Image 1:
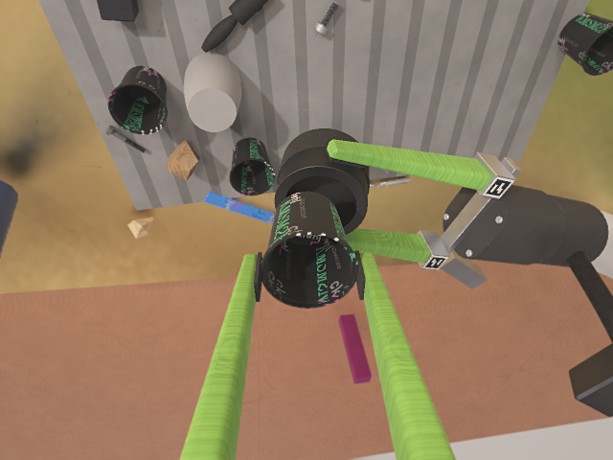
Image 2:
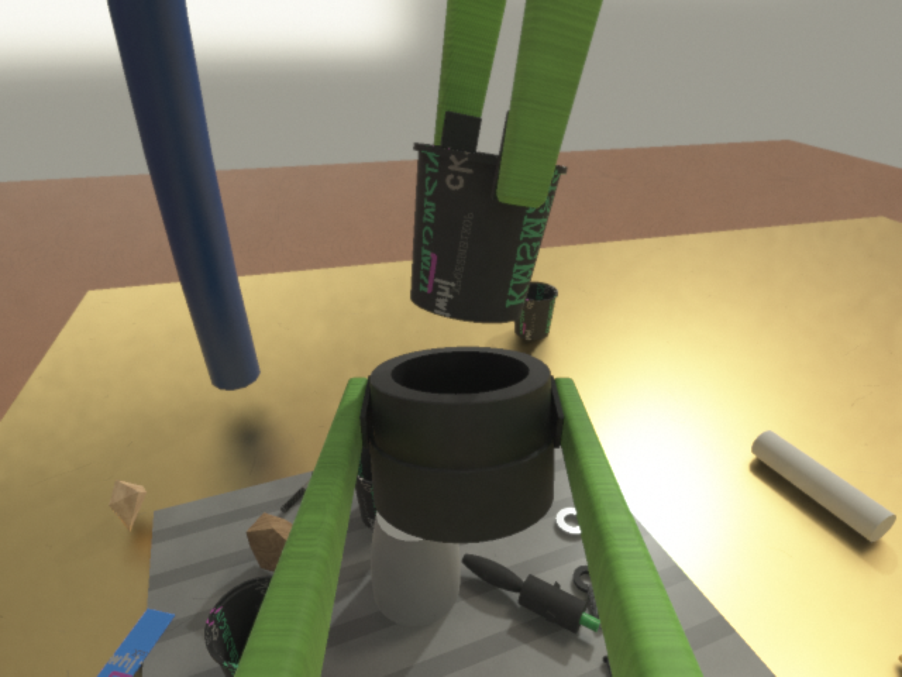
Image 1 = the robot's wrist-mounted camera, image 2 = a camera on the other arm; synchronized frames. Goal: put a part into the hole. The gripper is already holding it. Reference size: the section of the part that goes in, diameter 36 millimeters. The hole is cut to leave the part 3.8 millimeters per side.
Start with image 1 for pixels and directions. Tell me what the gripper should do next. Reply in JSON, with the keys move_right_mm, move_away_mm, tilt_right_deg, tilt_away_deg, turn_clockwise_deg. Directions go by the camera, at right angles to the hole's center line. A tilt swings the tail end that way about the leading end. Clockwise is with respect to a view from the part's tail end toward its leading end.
{"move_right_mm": 7.1, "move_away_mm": 4.4, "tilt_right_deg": -7, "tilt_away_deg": 9, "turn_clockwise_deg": 0}
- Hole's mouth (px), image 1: x=320, y=206
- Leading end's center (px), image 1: x=306, y=219
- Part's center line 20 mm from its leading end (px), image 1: x=307, y=240
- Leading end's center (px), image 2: x=465, y=304
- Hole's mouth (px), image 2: x=459, y=370
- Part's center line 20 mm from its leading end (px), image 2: x=475, y=243
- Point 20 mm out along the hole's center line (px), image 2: x=458, y=308
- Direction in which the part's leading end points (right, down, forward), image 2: [-0.15, 0.93, 0.33]
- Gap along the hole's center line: 19.3 mm
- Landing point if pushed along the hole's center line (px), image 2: x=467, y=362
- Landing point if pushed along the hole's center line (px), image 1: x=309, y=198
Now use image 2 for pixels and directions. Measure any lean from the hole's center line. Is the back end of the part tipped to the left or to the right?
right
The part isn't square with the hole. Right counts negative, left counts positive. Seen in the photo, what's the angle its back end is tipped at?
-10.5°
